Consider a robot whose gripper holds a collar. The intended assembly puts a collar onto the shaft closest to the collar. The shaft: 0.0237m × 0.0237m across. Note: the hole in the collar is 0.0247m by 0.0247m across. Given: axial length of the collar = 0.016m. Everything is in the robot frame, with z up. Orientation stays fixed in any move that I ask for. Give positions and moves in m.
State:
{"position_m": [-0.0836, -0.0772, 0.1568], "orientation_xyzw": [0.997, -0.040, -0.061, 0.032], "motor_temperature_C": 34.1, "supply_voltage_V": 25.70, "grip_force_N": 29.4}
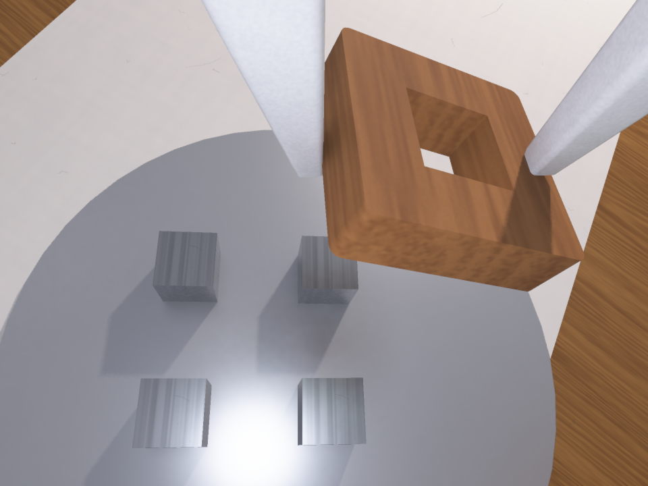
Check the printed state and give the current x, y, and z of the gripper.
[-0.0836, -0.0772, 0.1568]
